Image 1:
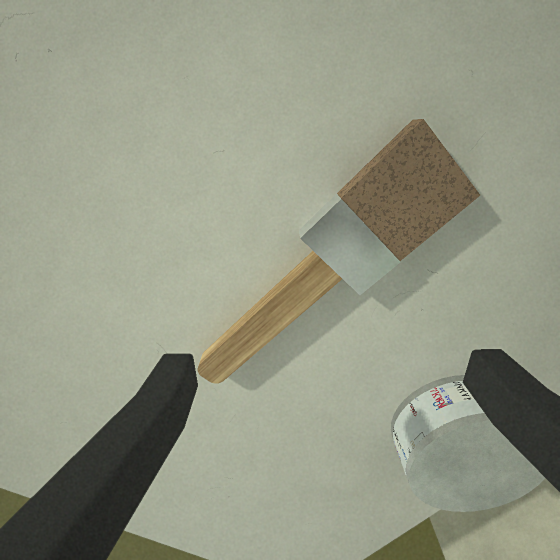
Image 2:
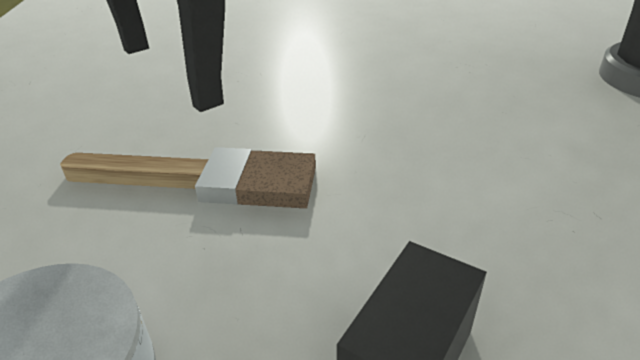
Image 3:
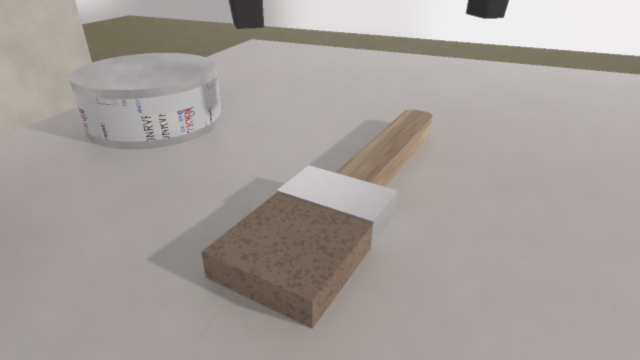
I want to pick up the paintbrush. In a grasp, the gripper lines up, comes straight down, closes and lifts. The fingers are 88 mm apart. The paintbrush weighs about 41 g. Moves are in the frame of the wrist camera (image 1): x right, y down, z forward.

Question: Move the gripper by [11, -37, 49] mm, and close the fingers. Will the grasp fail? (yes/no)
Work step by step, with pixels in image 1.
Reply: Open fingertips: [244, 265] and [429, 262]
Their height above the table: 18 mm
Way in: clear.
Between the pads: nothing. They close 5 mm short of it.
Answer: yes

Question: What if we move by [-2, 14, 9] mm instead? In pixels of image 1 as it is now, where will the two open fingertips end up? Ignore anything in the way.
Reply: [196, 404] and [447, 401]
